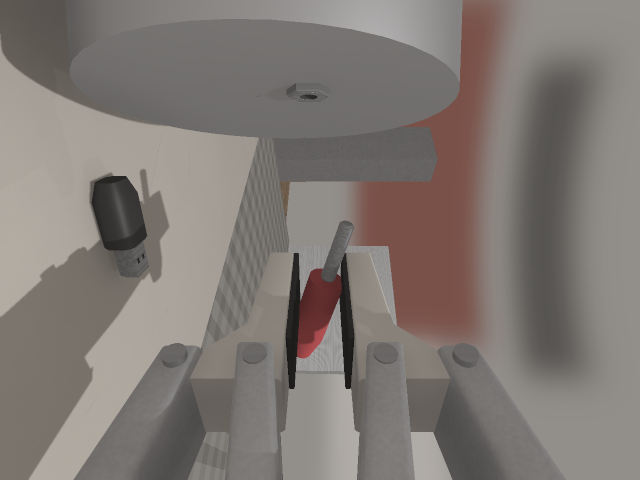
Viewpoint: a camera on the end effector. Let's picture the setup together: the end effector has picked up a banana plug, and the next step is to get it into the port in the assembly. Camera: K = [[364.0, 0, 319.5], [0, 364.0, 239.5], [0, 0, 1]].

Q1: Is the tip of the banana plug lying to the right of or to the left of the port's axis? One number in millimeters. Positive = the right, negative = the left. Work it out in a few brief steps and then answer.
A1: Tip at (347, 223), port at (308, 97)
Gap along the axis ≈ 29.9 mm
Pushed straight in, it lands at (348, 101)
Its miss has a component of 40.1 px to the right
Scale that way ≈ 4.15 px/mm
Offset = 40.1 / 4.15 = 9.7 mm
Final answer: 9.7

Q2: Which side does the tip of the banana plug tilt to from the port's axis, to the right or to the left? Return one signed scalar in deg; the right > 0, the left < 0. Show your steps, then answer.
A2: Tip at (347, 223)
30 mm back along its center line: (315, 311)
If it were straight, that would be at (346, 338)
The difference has a component of 31.5 px to the left
At about 3.62 px/mm, that's 31.5 / 3.62 = 8.7 mm
Its back end leans asin(8.7 / 30) = 17° that way, so its tip points to the right
Final answer: 17

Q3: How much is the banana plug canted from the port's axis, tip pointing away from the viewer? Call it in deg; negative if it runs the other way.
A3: -23

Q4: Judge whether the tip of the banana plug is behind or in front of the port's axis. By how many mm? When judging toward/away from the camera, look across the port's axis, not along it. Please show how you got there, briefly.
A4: Tip at (347, 223), port at (308, 97)
Gap along the axis ≈ 29.9 mm
Pushed straight in, it lands at (348, 101)
Its miss has a component of 4.9 px away from the viewer
Scale that way ≈ 1.21 px/mm
Offset = 4.9 / 1.21 = 4.0 mm
Final answer: 4.0 mm behind
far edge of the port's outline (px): (309, 99)
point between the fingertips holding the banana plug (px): (320, 277)
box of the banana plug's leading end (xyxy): [342, 220, 352, 226]
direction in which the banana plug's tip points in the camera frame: [0.28, -0.84, -0.47]
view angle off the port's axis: 74°
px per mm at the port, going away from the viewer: 1.3
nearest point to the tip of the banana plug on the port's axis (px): (308, 224)
